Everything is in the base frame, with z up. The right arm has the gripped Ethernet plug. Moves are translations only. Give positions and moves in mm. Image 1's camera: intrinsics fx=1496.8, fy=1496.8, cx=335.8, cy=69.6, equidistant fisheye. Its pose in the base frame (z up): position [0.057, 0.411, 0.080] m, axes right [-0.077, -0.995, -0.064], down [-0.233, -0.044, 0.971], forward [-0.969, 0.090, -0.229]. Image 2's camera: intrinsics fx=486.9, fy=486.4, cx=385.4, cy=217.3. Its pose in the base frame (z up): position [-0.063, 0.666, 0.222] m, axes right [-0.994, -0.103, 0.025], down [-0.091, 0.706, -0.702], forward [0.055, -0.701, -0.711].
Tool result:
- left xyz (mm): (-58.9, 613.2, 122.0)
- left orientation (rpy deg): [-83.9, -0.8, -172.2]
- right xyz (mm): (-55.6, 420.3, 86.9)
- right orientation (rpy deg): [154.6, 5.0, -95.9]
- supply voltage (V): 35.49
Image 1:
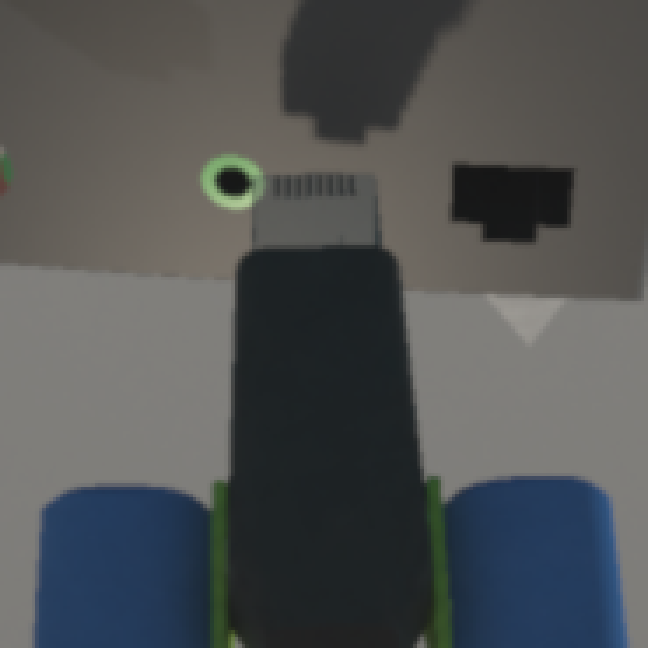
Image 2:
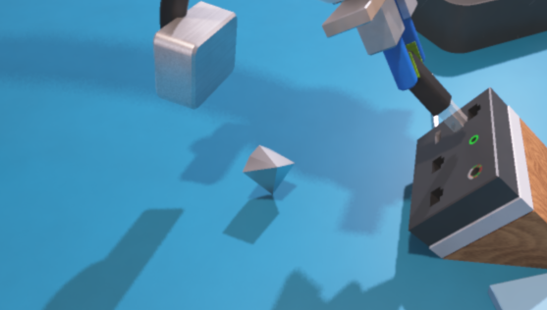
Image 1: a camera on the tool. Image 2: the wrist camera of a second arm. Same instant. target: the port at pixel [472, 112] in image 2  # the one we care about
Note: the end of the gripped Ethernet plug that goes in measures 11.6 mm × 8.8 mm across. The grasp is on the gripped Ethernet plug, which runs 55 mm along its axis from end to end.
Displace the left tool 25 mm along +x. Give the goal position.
(-33.9, 613.2, 122.0)
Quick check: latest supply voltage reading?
35.49 V
